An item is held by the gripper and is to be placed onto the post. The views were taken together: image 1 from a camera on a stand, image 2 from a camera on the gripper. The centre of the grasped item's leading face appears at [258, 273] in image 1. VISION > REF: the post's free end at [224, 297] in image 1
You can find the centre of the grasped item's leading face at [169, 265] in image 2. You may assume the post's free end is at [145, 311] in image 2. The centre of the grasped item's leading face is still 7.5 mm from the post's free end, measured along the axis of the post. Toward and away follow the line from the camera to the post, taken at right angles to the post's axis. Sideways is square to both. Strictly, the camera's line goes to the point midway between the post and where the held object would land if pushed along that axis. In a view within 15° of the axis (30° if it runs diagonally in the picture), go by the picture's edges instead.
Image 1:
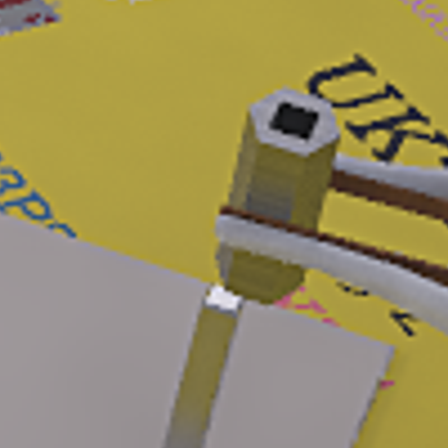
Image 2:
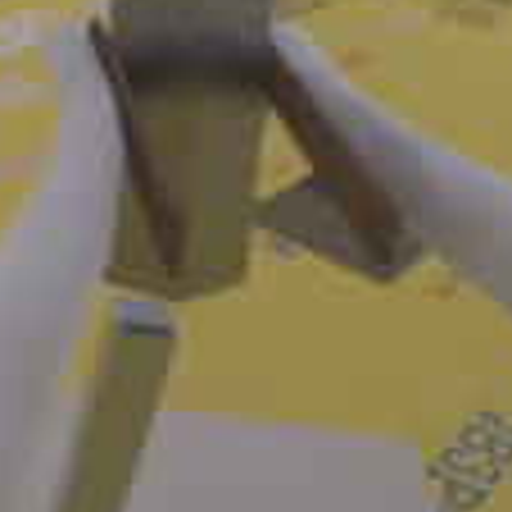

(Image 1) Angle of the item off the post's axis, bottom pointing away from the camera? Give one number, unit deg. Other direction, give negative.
10
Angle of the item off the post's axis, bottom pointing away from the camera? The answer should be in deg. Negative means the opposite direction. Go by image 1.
10
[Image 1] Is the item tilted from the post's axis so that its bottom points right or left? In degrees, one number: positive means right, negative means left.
2
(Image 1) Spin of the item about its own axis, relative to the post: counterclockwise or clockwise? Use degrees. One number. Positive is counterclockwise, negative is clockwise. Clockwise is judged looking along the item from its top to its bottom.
0
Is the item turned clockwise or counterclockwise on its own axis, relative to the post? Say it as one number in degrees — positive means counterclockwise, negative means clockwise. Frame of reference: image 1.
0
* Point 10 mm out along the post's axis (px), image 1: [236, 253]
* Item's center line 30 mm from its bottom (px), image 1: [286, 153]
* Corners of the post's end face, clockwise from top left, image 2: [117, 294], [168, 302], [174, 329], [121, 321]
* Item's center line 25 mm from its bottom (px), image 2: [189, 4]
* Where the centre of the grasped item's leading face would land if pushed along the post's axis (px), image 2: [149, 334]
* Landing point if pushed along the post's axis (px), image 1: [249, 306]
